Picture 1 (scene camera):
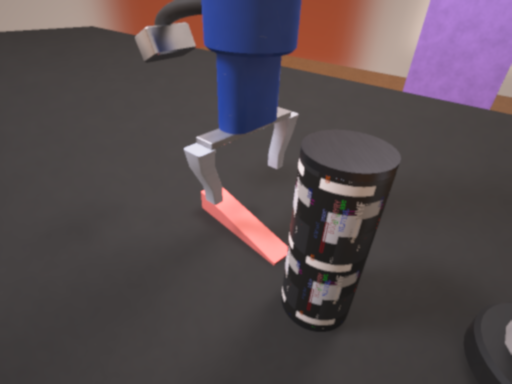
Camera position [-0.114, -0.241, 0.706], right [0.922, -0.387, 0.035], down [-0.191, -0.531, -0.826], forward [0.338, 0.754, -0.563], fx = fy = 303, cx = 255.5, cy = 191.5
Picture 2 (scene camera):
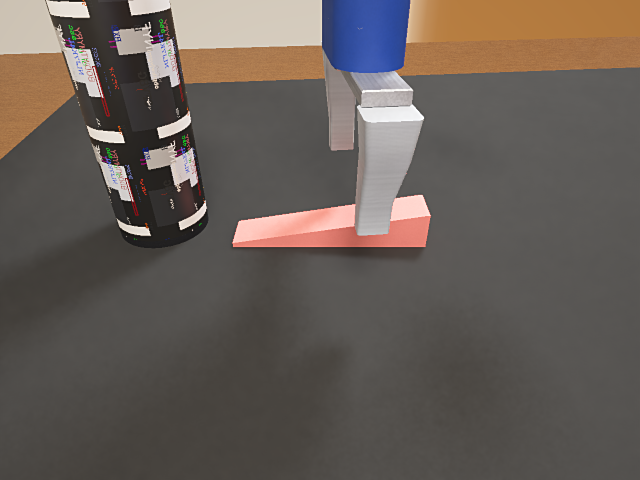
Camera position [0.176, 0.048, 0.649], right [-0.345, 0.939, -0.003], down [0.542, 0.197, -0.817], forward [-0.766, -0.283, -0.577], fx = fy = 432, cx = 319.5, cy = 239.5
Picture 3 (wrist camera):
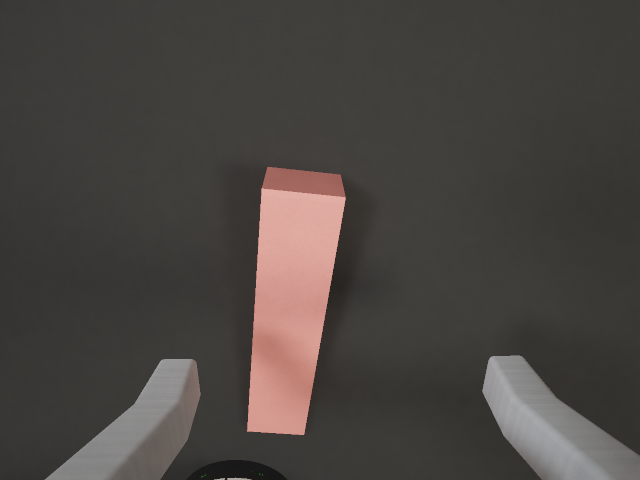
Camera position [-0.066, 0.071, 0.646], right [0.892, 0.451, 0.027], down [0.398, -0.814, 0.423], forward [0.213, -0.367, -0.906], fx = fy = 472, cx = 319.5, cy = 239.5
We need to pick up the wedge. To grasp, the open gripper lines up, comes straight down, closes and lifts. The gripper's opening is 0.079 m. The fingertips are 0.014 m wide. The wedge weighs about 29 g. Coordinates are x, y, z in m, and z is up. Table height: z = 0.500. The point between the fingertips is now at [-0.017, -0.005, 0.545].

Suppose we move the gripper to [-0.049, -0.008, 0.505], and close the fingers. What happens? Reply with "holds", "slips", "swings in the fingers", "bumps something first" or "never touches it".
holds

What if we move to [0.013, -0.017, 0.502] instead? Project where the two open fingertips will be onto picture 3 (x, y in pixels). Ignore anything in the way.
[286, 351] and [493, 349]

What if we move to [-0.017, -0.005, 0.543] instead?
[200, 373] and [482, 370]

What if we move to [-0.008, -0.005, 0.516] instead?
[243, 327] and [477, 325]

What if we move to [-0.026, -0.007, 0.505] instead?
[195, 295] and [421, 293]
